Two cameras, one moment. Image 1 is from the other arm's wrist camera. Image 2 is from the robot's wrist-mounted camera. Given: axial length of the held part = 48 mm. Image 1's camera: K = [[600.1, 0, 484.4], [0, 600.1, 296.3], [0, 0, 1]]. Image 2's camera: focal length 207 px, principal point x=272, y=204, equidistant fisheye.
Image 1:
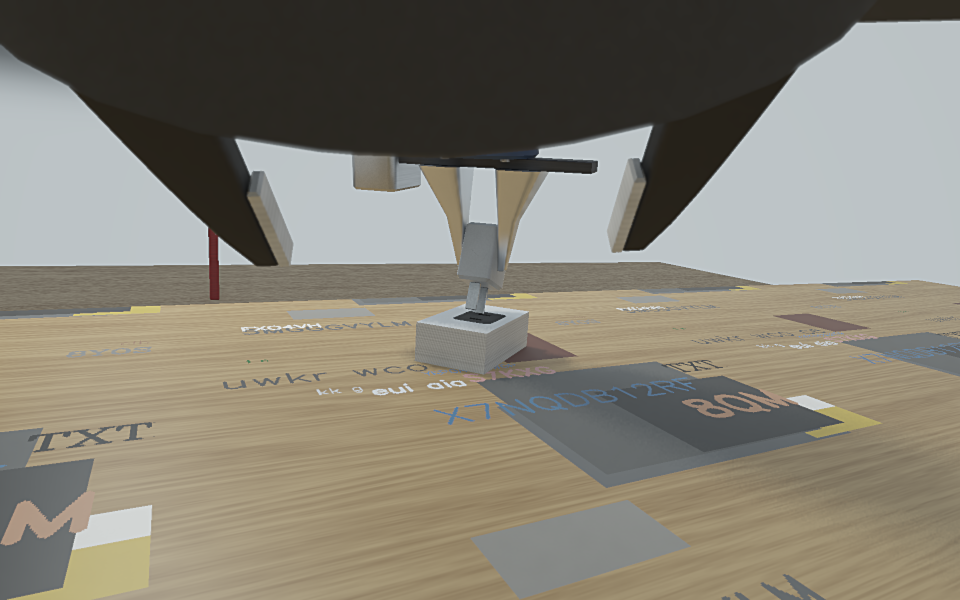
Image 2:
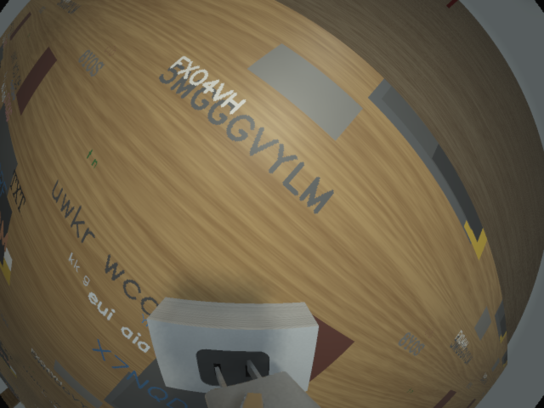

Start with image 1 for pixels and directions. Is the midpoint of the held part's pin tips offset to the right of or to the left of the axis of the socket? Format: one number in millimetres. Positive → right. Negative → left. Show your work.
Leading end at x=474, y=311, socket at x=480, y=316
Gap along the axis ≈ 2.5 mm
Pushed straight in, it lands at x=474, y=315
Its miss has a component of 6.2 px left
Scale that way ≈ 1.77 px/mm
Offset = 6.2 / 1.77 = 3.5 mm
=> -3.5

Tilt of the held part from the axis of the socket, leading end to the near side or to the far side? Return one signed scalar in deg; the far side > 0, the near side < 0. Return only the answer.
-19

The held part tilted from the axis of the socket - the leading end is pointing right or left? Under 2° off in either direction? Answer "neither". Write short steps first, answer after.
Leading end at x=474, y=311
30 mm back along its center line: x=484, y=260
If it were straight, that would be at x=477, y=258
The difference has a component of 6.6 px right
At about 1.77 px/mm, that's 6.6 / 1.77 = 3.7 mm
Its tail end leans asin(3.7 / 30) = 7° that way, so its leading end points left
=> Left

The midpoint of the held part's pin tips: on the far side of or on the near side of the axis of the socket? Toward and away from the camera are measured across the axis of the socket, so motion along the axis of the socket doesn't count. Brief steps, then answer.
Image 1: leading end at x=474, y=311, socket at x=480, y=316
Image 2: leading end at x=233, y=368, socket at x=233, y=370
Let g be the gap along the axis, d the offset away from image 1's camera, and s the offset to the right in image 1
s ≈ -3.5 mm
In image 1 it looks 2.8 mm out along the axis: 0.98 g + 0.22 d = 2.8
In image 2 it looks -0.1 mm across the axis (right is positive): 0.88 d + 0.48 s = -0.1
Solving: g = 2.5 mm, d = 1.8 mm
=> Far side

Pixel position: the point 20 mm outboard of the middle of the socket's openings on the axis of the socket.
x=482, y=281

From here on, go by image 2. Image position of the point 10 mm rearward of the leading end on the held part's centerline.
x=242, y=385

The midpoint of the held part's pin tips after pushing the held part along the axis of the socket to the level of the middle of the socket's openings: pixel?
x=233, y=364
